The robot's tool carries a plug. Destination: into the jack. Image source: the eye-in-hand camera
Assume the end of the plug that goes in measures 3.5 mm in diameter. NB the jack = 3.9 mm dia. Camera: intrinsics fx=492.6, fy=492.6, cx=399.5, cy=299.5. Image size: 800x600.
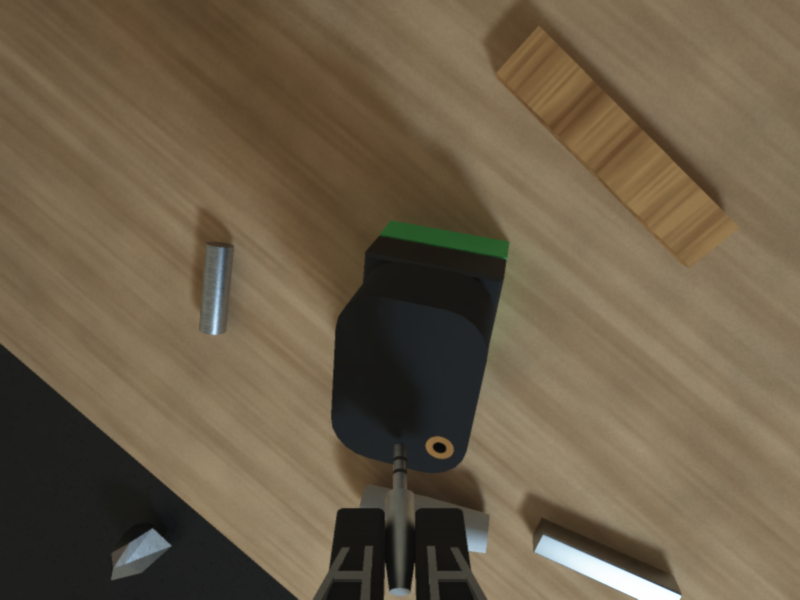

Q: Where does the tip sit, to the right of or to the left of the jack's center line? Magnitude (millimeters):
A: Left, 10 mm
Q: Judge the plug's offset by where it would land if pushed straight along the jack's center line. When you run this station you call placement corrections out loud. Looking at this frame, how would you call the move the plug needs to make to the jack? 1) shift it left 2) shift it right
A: 2
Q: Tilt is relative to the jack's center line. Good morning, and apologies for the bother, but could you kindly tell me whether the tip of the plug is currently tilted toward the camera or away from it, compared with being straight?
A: Toward
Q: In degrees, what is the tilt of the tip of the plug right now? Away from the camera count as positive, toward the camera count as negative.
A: -12.8°
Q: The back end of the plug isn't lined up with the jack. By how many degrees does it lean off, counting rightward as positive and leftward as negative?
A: +16.1°
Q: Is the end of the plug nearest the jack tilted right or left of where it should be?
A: left
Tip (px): [400, 445]
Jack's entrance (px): [439, 447]
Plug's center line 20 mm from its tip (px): [400, 519]
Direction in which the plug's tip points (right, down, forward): [0.00, -0.66, 0.75]
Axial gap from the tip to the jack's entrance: 2 mm
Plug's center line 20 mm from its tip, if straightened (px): [379, 504]
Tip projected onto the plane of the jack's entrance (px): [402, 439]
